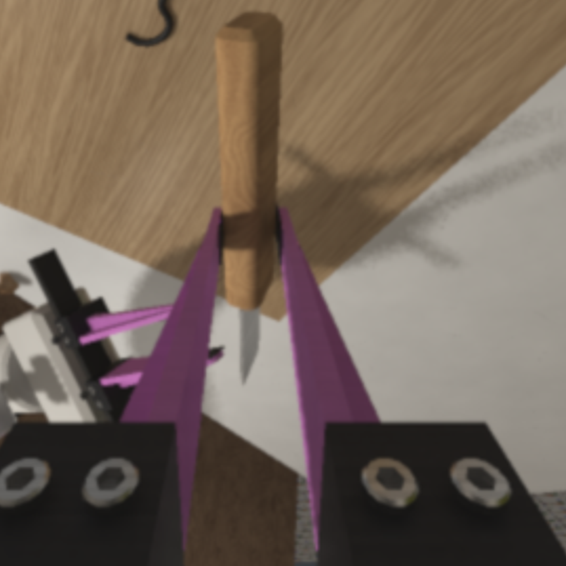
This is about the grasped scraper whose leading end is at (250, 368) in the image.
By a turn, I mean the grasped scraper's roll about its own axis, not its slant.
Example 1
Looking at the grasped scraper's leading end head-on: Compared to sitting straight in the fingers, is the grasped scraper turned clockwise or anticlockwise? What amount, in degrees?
20 degrees anticlockwise

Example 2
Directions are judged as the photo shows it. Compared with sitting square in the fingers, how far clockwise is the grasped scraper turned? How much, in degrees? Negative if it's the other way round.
+20

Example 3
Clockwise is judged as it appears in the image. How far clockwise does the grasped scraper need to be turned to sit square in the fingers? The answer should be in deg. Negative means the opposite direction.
-20

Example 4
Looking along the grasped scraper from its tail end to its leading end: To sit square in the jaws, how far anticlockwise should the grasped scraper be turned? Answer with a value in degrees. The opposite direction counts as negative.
+20
